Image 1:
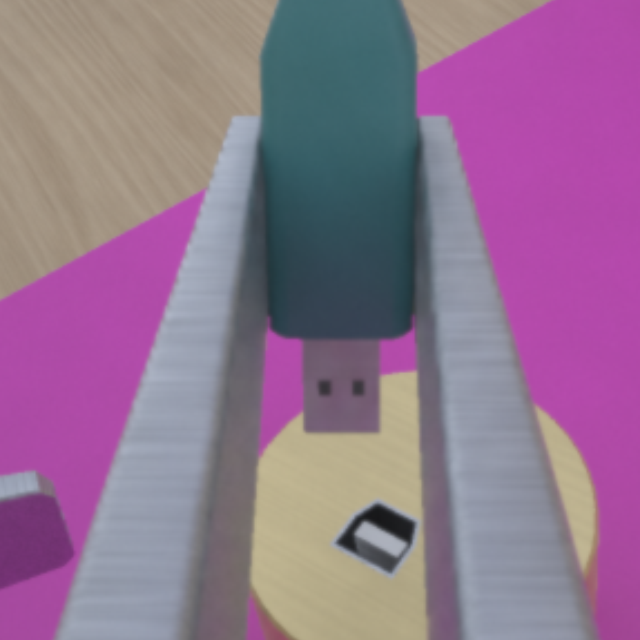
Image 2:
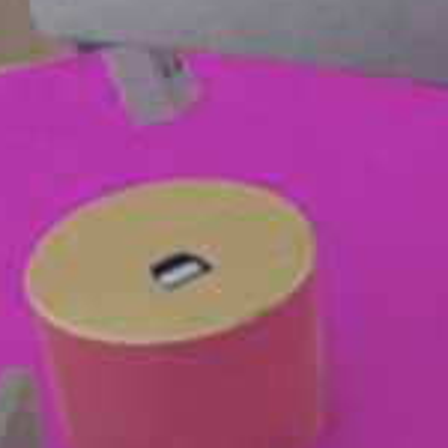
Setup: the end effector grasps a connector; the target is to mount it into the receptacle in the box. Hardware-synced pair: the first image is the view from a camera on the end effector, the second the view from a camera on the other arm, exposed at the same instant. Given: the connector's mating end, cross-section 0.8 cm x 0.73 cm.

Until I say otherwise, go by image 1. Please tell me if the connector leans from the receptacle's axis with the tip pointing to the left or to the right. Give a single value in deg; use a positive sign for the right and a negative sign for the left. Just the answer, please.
-9
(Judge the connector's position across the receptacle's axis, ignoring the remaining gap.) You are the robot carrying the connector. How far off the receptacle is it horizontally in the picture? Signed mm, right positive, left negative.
-2 mm
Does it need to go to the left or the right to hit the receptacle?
right
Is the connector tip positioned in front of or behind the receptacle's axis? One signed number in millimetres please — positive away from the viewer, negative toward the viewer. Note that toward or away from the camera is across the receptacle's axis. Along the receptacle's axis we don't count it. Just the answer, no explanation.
-2
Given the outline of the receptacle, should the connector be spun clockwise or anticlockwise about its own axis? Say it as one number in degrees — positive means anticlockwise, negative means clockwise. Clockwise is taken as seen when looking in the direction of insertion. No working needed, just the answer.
-35
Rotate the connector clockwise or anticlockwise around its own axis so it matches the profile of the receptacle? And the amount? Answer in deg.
Clockwise, 35°
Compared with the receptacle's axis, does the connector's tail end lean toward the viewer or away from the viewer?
Away
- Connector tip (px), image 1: [343, 415]
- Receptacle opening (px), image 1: [380, 535]
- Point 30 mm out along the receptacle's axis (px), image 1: [351, 378]
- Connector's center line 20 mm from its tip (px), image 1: [341, 246]
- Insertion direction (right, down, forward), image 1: [0.11, 0.73, 0.67]
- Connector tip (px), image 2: [165, 114]
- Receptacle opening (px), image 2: [178, 269]
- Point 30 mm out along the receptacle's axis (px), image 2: [151, 85]
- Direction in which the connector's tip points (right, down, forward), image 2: [0.35, 0.81, 0.48]
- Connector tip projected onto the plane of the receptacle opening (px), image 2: [188, 275]
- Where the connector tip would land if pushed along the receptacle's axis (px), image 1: [369, 551]
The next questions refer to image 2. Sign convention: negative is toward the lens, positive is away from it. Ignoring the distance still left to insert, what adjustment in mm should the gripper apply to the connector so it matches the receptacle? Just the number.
2
